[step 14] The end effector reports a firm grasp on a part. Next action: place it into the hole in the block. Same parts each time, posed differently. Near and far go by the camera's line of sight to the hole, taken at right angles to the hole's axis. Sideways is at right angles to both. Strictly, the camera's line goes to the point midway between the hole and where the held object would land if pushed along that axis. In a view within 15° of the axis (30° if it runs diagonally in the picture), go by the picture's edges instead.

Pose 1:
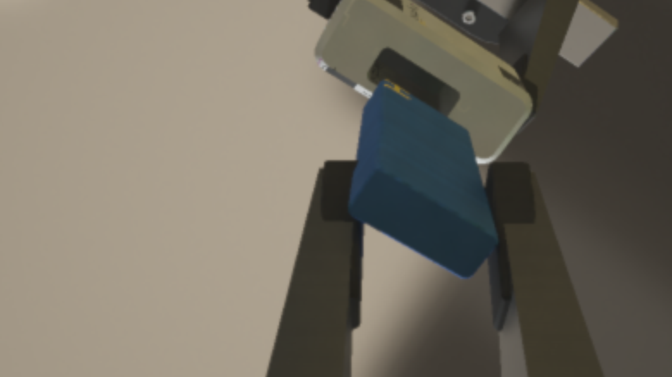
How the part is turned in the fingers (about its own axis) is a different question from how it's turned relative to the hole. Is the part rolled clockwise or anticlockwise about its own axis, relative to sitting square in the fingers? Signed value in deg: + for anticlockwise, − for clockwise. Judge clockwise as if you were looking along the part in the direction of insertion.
-32

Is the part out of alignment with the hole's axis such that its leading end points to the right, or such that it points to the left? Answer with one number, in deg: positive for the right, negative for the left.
0

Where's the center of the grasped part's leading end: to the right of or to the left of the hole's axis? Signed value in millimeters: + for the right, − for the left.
0.1

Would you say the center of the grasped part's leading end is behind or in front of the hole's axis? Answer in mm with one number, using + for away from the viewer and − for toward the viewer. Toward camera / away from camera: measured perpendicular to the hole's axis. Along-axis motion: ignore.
-0.3
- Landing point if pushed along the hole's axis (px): (414, 85)

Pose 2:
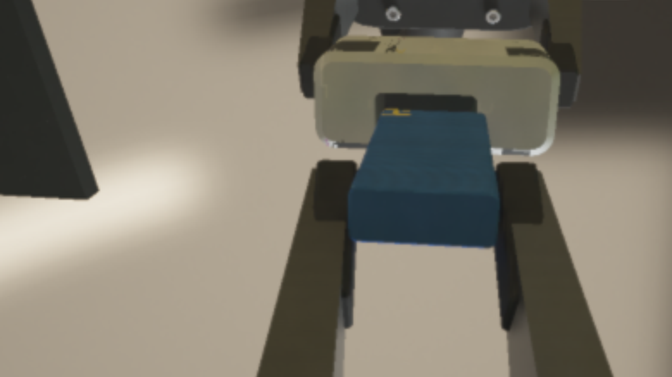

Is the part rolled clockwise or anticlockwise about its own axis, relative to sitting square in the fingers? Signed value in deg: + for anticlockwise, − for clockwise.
0

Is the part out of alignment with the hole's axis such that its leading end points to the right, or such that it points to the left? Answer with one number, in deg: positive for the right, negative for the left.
0

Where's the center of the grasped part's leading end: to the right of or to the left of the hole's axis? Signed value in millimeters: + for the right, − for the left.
1.9

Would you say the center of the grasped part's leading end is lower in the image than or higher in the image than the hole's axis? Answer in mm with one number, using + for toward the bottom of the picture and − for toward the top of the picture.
0.8
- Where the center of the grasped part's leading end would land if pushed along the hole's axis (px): (434, 118)

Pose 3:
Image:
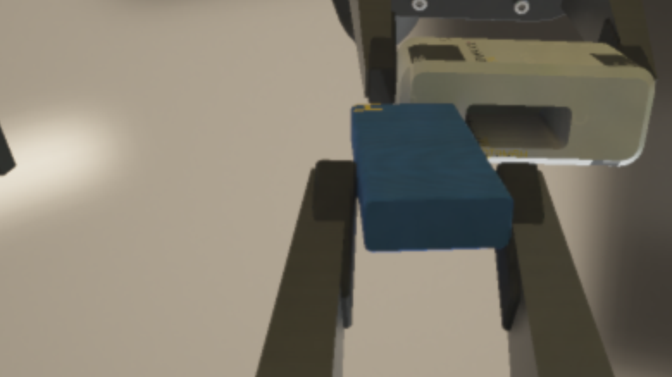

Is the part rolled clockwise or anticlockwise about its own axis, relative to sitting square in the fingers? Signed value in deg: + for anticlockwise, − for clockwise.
0

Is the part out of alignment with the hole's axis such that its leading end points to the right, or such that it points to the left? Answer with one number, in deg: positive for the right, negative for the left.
-3

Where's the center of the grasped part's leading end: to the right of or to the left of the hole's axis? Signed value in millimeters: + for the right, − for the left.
-22.0

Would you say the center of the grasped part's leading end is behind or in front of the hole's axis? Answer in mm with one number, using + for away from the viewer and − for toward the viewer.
-11.2
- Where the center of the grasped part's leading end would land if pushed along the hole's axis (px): (402, 119)

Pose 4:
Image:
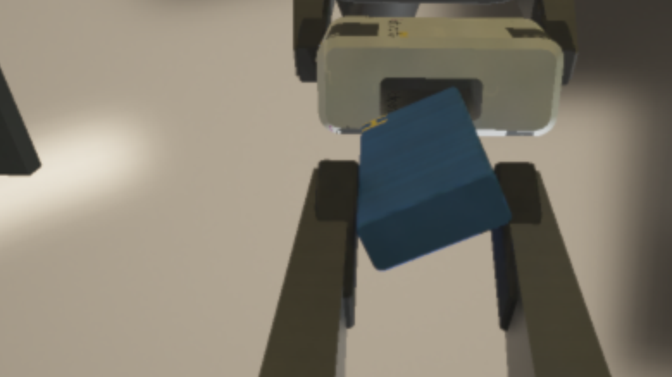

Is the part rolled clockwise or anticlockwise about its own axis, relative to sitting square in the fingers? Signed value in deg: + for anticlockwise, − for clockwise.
24

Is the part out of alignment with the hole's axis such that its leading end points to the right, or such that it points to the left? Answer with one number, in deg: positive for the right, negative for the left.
-2

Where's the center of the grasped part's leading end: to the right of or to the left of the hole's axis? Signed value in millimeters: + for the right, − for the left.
-4.0

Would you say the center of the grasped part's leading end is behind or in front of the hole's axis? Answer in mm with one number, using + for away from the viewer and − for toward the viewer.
1.6
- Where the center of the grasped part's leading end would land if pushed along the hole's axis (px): (413, 108)
